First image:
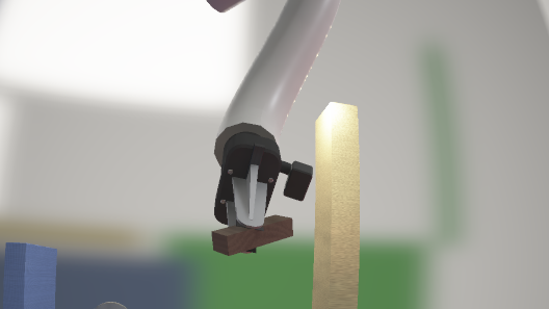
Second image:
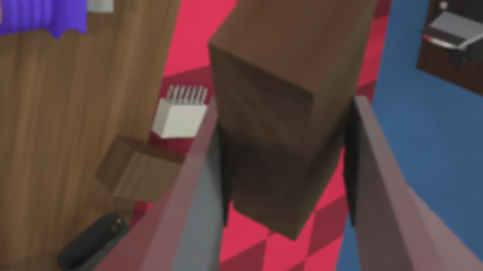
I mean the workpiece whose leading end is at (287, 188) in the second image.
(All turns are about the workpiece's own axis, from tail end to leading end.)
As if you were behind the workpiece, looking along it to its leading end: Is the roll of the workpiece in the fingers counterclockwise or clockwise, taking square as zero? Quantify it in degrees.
clockwise, 28.6 deg

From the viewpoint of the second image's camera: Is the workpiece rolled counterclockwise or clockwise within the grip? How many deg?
clockwise, 28.6 deg

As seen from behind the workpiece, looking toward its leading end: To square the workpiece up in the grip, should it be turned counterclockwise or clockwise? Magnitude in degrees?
counterclockwise, 28.6 deg

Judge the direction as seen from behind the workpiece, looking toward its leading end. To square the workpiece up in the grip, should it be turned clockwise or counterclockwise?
counterclockwise
